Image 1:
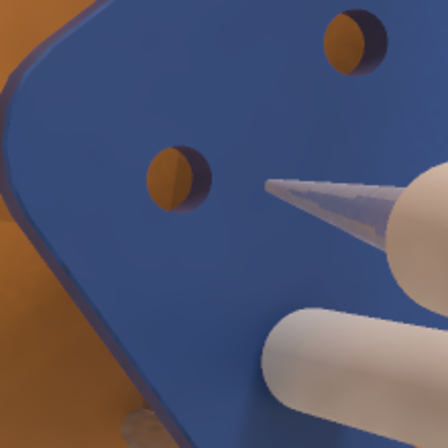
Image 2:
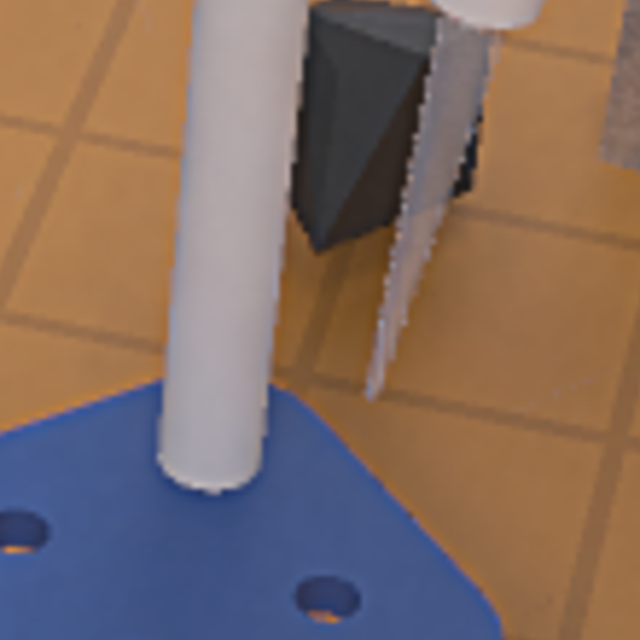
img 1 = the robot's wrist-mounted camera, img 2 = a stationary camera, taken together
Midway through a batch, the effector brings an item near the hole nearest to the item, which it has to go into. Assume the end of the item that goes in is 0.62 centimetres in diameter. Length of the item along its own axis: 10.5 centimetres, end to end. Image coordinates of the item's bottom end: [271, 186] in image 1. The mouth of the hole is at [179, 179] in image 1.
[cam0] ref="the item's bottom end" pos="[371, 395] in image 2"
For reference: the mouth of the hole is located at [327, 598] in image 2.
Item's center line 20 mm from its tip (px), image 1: [348, 206]
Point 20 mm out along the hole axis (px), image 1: [260, 183]
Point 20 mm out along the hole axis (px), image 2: [347, 444]
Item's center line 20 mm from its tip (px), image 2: [420, 219]
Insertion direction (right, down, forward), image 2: [-0.06, 0.65, 0.76]
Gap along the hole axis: 26.2 mm
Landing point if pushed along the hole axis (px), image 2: [343, 599]
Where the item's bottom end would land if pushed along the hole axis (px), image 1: [163, 180]
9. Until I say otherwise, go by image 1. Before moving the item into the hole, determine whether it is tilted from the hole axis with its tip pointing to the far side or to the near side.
Far side
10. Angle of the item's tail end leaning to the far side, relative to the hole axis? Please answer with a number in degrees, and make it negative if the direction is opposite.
-6.4
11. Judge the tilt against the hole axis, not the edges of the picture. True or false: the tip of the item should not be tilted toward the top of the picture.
True
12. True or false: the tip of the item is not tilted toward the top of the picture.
False
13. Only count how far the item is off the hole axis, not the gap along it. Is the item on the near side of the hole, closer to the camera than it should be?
Yes
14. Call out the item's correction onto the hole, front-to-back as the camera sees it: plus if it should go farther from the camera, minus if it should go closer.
+1.6 mm
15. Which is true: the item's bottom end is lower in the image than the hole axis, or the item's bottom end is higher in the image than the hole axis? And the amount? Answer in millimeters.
0.2 mm lower
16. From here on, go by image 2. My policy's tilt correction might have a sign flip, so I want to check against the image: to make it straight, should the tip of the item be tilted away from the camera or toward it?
The tip should be tilted away from the camera.
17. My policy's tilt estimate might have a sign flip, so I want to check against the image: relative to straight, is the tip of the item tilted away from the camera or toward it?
The tip is tilted toward the camera.
